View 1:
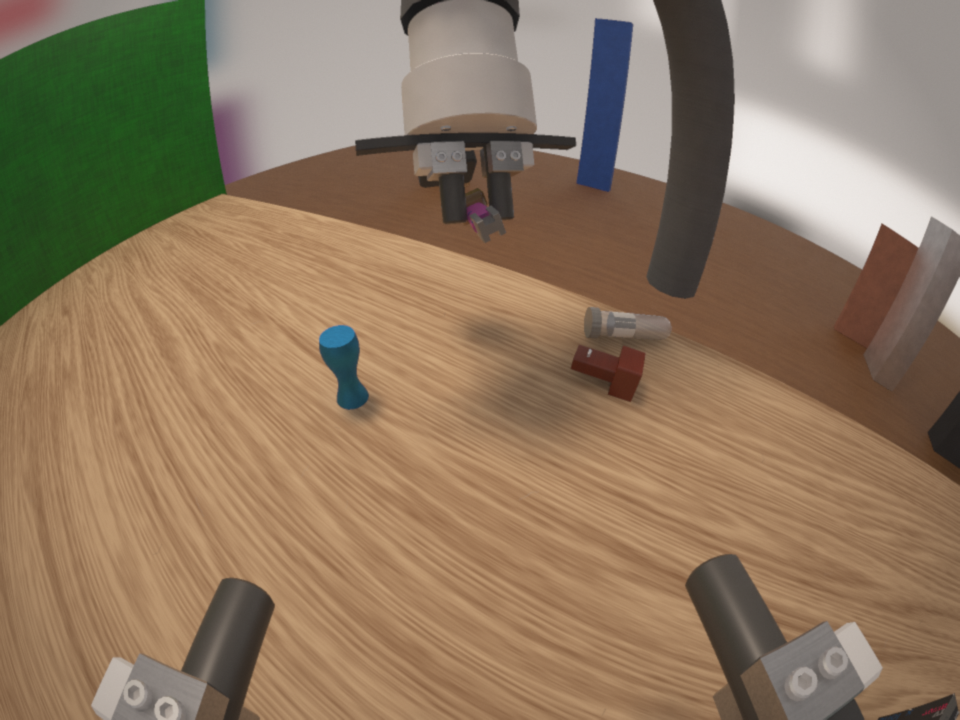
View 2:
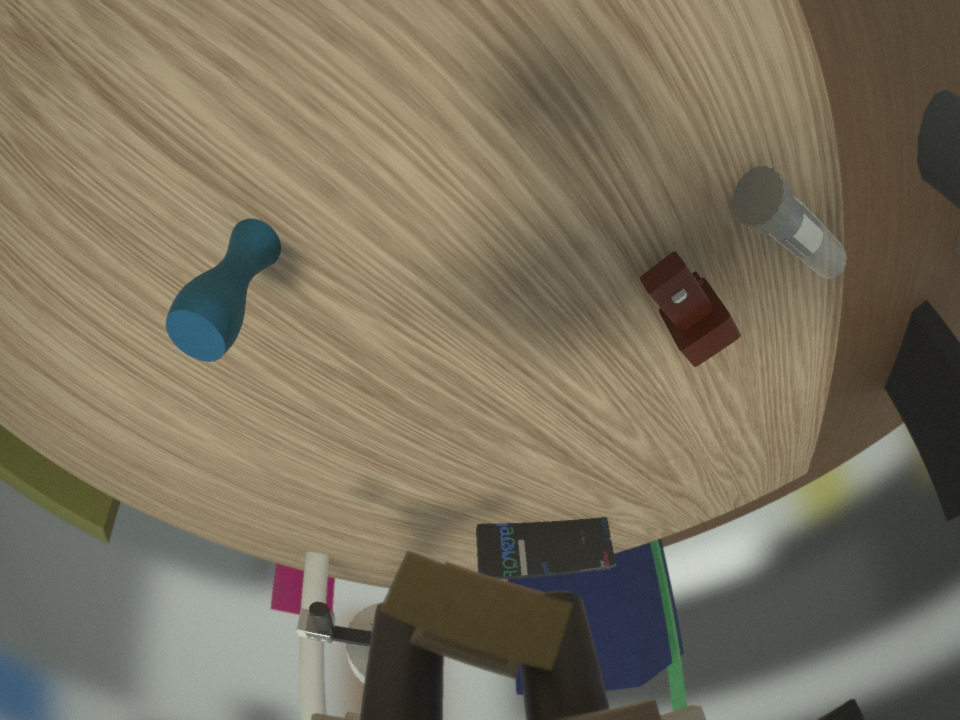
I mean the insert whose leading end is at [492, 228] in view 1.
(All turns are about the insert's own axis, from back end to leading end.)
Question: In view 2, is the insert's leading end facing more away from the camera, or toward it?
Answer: Away

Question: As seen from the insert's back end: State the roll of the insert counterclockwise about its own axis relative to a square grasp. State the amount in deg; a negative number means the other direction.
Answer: -22.6

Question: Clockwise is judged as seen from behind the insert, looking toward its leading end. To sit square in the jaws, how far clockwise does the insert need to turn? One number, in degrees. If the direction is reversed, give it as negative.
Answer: -22.6

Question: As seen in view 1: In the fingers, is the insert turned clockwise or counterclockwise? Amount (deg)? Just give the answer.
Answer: Counterclockwise, 22.6°

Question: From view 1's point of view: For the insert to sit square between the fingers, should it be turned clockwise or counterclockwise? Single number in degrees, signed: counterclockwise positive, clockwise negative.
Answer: -22.6
